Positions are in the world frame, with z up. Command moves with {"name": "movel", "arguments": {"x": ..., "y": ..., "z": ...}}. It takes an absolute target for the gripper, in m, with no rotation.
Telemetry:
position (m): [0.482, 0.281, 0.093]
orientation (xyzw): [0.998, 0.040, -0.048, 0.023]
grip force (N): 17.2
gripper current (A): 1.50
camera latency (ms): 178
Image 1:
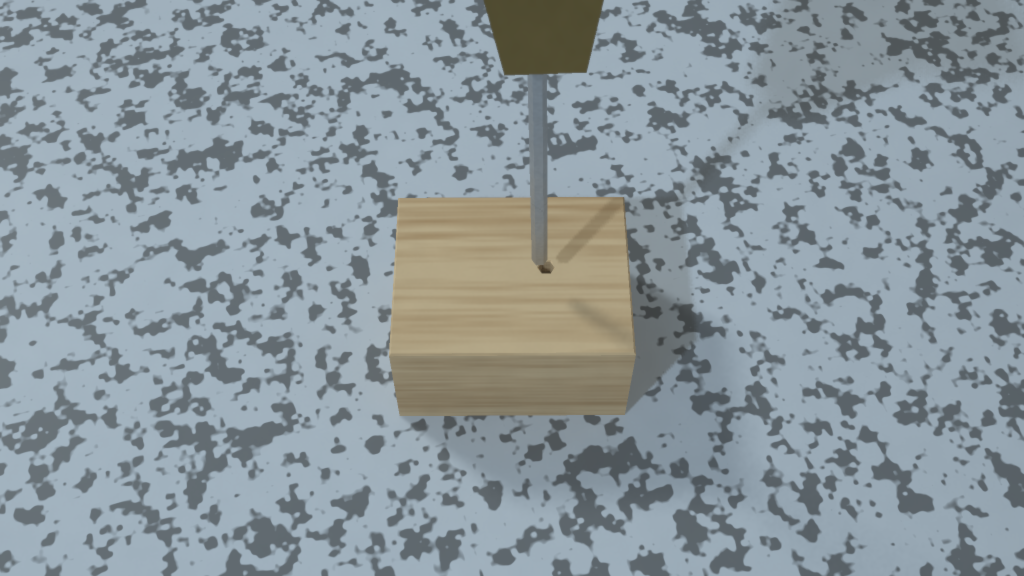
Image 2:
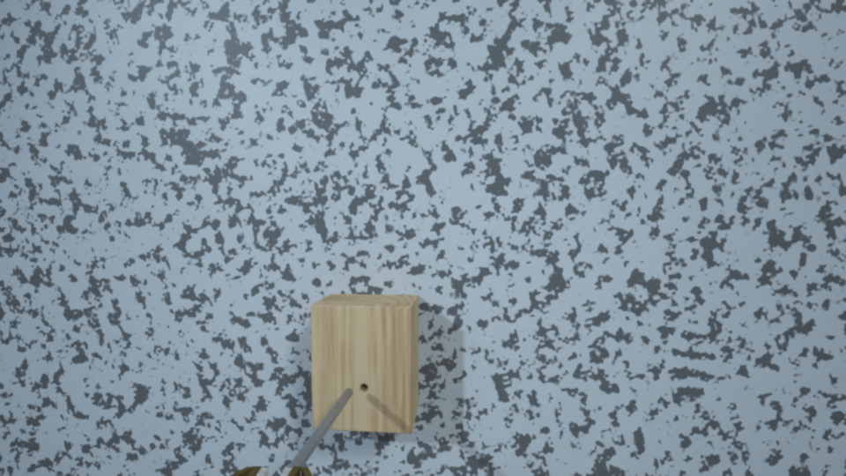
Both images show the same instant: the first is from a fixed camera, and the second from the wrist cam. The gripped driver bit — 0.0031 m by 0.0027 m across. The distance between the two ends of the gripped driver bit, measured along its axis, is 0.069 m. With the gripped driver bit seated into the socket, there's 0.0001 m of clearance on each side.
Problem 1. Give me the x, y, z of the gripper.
[0.482, 0.281, 0.093]
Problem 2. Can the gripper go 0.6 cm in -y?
{"name": "movel", "arguments": {"x": 0.482, "y": 0.275, "z": 0.093}}
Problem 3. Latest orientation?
[0.998, 0.040, -0.048, 0.023]
